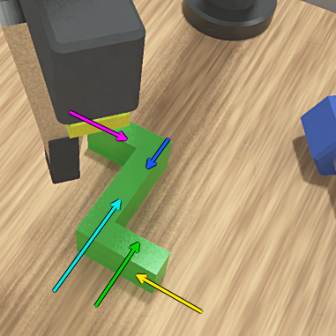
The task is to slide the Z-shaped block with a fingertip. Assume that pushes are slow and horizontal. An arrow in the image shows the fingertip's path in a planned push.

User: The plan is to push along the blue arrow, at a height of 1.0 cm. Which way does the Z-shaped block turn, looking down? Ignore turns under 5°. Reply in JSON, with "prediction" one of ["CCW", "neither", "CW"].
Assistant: {"prediction": "neither"}
